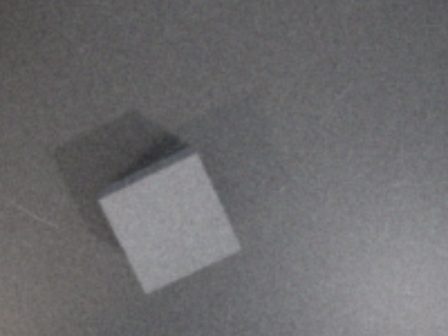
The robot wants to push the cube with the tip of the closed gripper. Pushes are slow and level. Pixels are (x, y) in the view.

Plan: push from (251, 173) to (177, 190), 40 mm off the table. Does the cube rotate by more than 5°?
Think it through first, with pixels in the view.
In the view, it goes mostly left.
The center of mass is at (169, 215). Projected to the push's height, it's at (170, 221).
The push's line passes above the center of mass.
Pushing left, above the center of mass, turns it counterclockwise.
Answer: Yes
